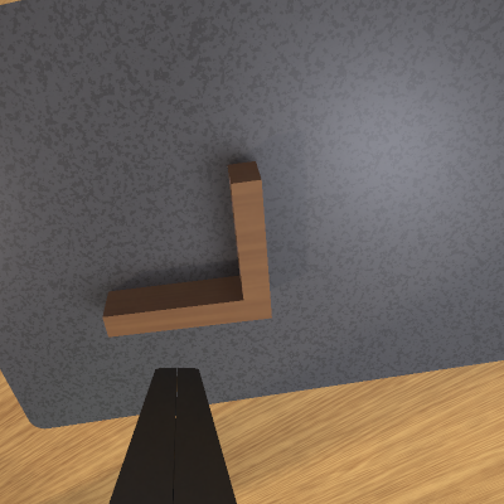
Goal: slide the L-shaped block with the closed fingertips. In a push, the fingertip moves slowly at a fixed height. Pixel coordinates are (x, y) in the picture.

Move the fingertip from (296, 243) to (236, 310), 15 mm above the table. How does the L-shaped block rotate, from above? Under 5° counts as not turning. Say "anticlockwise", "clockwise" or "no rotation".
clockwise
